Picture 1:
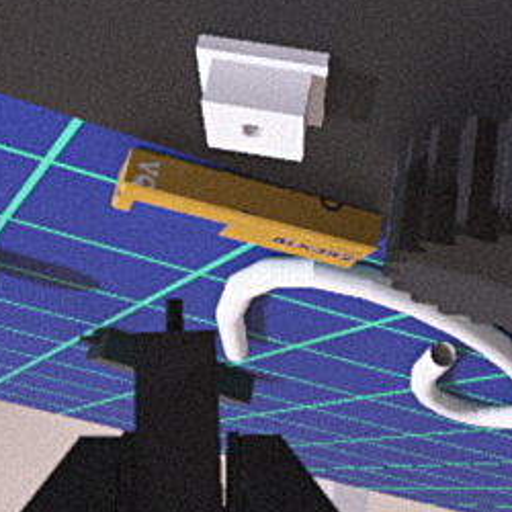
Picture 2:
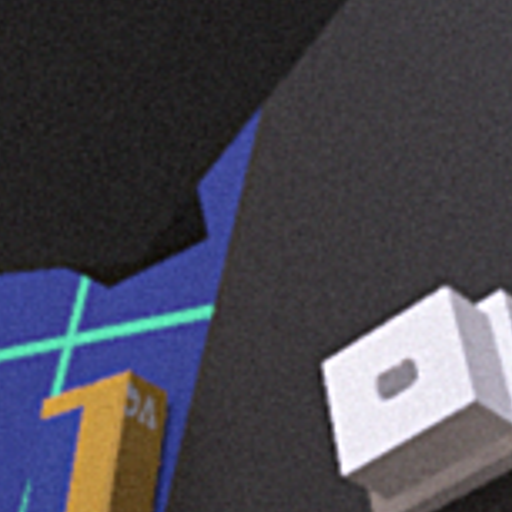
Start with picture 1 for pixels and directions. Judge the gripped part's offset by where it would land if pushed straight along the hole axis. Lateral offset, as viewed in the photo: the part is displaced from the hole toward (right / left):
Left
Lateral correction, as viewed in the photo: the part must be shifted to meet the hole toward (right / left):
Right
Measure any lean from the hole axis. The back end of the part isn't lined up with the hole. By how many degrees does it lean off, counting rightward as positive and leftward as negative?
+13°
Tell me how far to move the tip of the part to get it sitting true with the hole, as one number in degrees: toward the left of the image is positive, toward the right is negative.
-13°
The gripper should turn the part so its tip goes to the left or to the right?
So the tip goes to the right.
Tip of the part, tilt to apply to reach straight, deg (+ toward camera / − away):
9°
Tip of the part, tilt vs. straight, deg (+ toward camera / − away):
-9°
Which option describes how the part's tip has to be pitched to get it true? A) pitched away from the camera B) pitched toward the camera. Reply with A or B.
B
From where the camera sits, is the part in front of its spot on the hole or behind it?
behind
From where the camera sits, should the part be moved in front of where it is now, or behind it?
in front
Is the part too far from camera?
Yes
